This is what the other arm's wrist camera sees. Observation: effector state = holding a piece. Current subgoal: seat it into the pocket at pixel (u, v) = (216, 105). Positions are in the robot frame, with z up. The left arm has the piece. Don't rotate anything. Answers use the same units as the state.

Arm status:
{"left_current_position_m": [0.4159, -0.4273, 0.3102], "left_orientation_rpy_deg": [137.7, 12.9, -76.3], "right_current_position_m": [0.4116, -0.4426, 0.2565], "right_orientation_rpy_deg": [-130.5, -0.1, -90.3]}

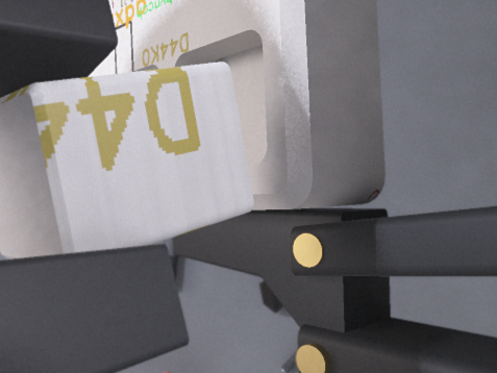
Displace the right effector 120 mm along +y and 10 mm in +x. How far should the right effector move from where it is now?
[0.0100, 0.1200, 0.0000]
